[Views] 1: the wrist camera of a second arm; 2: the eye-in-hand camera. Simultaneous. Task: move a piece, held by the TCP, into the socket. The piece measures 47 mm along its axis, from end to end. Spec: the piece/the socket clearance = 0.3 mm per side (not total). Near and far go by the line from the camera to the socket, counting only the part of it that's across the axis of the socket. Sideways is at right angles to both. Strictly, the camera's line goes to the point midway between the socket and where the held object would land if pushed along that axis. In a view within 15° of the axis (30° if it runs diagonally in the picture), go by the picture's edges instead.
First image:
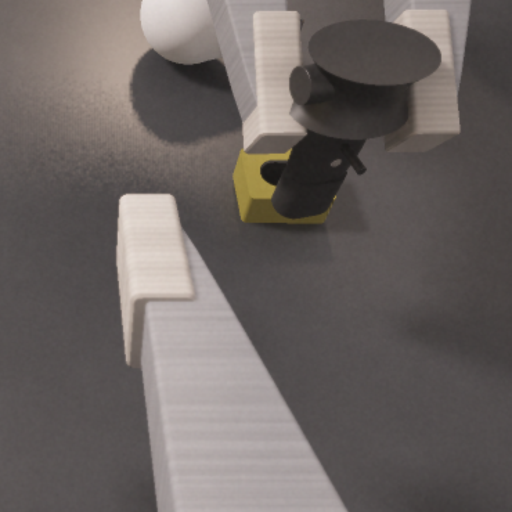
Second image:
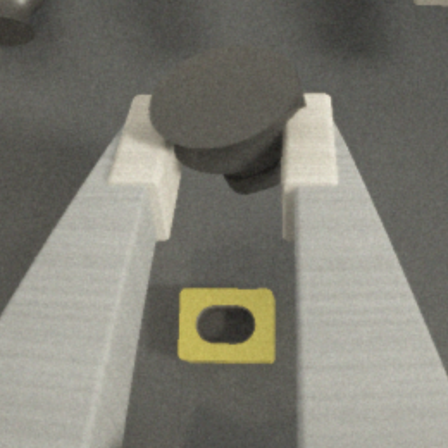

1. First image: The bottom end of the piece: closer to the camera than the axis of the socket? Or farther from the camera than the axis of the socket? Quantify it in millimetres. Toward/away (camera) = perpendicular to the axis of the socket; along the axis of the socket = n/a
closer, 35.3 mm
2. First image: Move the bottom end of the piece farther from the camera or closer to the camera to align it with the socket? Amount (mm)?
farther, 35.3 mm
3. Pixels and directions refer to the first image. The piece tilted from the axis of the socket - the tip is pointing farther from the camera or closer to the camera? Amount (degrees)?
closer, 3 degrees
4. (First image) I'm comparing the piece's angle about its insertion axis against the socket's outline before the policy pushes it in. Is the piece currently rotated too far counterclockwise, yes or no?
Yes.
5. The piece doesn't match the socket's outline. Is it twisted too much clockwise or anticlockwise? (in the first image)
anticlockwise
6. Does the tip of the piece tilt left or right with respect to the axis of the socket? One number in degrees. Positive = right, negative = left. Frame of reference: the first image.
-2
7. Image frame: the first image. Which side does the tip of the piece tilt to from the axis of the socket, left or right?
left
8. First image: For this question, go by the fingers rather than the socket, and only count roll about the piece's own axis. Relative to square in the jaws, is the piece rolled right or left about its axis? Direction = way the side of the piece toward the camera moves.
right
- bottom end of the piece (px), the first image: [299, 203]
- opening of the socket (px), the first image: [287, 173]
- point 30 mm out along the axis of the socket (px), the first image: [316, 99]
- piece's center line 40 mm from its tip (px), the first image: [362, 76]
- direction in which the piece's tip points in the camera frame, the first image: [-0.09, 0.63, 0.77]
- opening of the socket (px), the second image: [225, 324]
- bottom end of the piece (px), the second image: [257, 174]
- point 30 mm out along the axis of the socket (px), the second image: [208, 308]
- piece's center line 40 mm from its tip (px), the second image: [228, 109]
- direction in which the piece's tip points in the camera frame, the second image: [0.09, 0.39, 0.91]
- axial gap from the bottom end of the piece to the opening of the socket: 27.4 mm
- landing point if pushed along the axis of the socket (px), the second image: [265, 207]
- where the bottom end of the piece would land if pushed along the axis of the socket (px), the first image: [272, 266]
